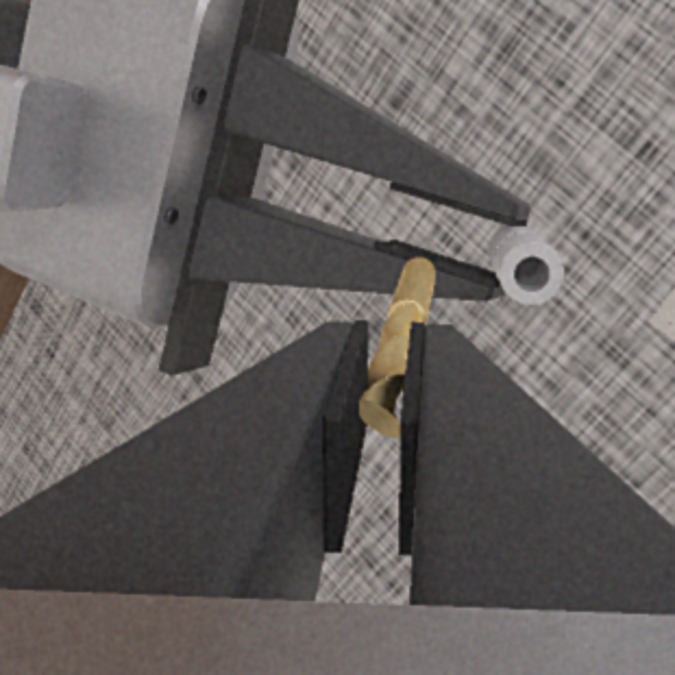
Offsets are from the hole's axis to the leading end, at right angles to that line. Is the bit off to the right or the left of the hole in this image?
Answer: The left
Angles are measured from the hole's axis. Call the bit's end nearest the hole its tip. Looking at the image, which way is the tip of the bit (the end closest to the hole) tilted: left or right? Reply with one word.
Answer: right
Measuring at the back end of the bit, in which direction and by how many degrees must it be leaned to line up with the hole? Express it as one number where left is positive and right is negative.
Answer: -2°
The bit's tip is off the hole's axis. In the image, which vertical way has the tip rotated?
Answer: Up
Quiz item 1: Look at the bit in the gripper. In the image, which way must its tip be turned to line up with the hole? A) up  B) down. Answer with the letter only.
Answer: B
